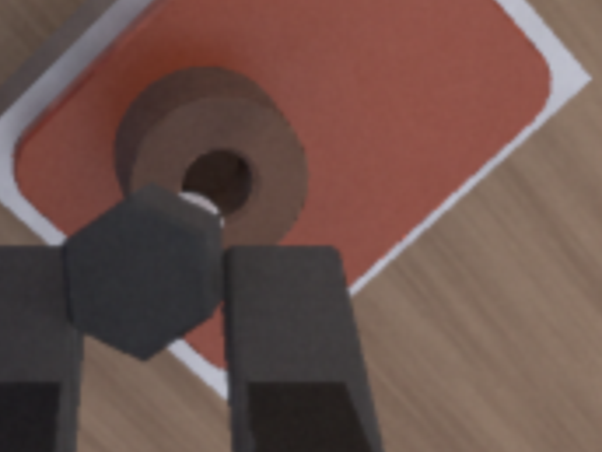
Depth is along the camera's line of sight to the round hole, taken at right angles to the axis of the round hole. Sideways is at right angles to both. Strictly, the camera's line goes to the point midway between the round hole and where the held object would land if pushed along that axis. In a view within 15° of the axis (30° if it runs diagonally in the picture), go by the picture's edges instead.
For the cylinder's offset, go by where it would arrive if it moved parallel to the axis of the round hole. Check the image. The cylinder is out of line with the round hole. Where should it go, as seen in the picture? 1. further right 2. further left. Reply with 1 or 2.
1
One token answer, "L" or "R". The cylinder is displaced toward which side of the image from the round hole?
L
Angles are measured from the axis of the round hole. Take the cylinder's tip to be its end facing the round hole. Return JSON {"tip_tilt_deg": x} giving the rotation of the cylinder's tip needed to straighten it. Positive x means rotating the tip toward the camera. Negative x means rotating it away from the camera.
{"tip_tilt_deg": 22}
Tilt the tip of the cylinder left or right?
Left
